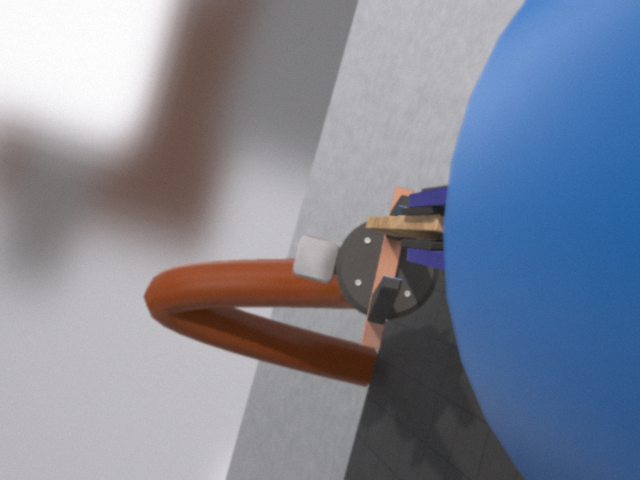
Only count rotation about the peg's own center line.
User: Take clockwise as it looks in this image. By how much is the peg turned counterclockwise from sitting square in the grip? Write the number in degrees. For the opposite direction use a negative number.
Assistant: -14
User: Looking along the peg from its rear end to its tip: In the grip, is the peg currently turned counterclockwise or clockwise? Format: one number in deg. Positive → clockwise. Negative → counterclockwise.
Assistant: 14
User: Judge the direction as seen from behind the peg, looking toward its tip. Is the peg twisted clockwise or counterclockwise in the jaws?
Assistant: clockwise
